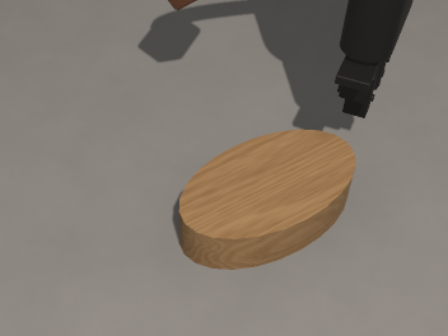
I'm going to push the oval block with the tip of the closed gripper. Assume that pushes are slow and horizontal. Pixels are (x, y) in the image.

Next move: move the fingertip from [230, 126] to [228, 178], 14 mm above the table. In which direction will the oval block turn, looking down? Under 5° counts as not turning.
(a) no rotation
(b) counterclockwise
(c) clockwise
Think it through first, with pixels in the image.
In the image, it goes mostly down.
The center of mass is at [267, 196].
The push's line passes left of the center of mass.
Pushing down, left of the center of mass, turns it counterclockwise.
Answer: b
